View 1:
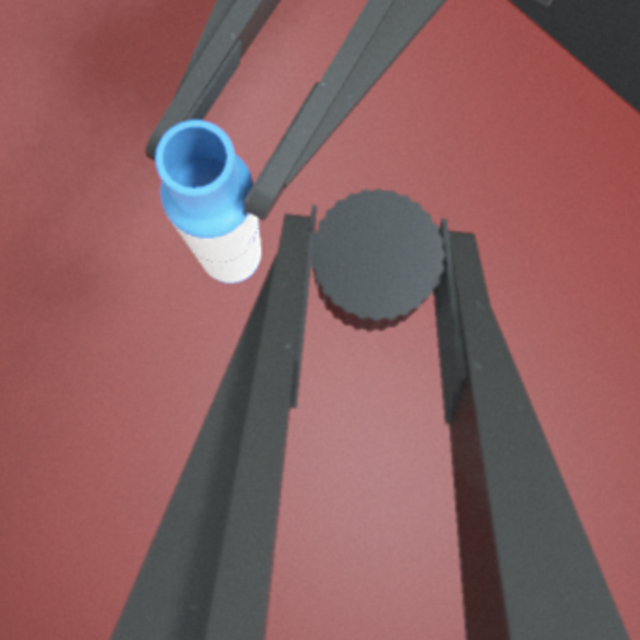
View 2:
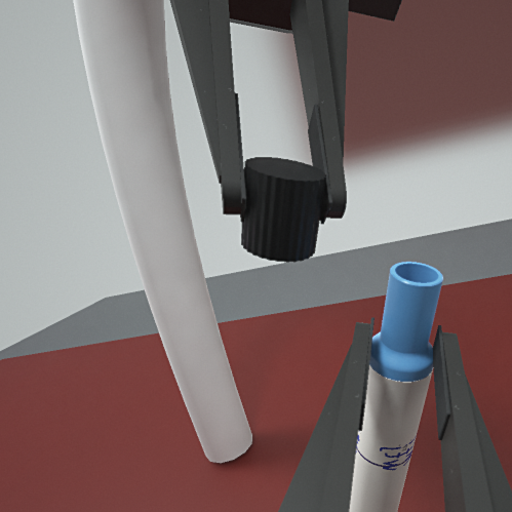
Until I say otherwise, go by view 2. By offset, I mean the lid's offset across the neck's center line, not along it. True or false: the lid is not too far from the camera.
False

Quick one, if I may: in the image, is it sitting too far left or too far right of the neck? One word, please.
left

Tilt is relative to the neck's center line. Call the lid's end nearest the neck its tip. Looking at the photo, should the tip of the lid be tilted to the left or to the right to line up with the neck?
To the right.
